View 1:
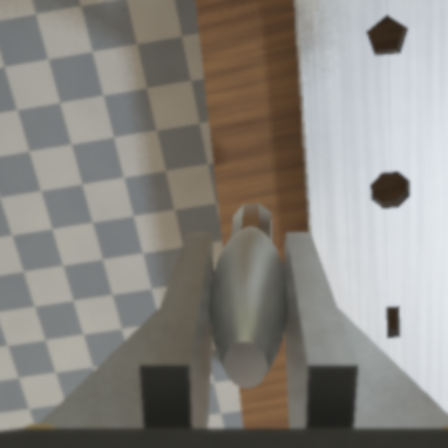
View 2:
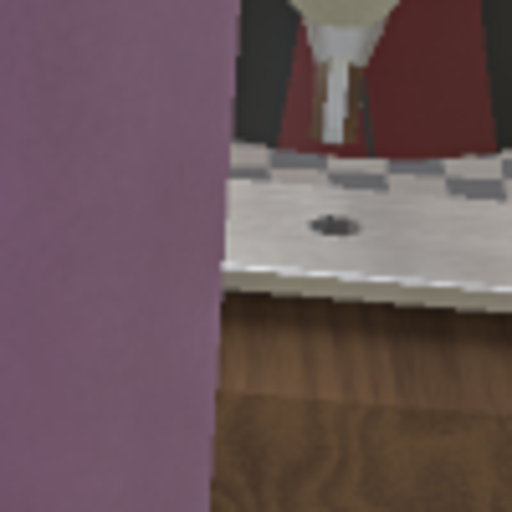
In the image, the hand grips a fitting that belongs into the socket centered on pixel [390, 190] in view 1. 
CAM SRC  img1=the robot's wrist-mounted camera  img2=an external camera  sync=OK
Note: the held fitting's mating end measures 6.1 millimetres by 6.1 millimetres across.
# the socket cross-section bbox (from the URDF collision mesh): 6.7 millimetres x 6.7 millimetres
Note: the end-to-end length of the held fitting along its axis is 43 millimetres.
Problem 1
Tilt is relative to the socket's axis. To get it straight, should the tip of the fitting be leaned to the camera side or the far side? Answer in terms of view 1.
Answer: Lean it 2° to the camera side.
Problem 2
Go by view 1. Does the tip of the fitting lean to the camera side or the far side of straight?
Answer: It leans to the far side, by 2°.
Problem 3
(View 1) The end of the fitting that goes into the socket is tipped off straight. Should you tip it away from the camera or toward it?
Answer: toward
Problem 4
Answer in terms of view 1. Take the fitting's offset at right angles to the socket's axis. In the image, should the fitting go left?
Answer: No
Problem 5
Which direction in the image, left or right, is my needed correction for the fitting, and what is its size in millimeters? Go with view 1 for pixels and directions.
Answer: Right, 23.2 mm
